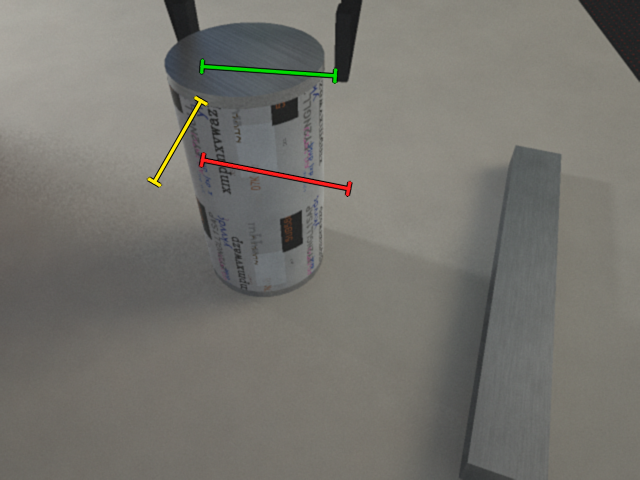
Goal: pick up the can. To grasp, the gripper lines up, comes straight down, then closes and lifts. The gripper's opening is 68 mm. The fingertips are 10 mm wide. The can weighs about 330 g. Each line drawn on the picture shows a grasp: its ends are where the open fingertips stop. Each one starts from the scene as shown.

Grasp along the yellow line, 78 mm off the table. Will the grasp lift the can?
No

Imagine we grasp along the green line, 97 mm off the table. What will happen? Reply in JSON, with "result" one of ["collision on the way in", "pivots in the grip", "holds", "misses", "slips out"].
{"result": "slips out"}
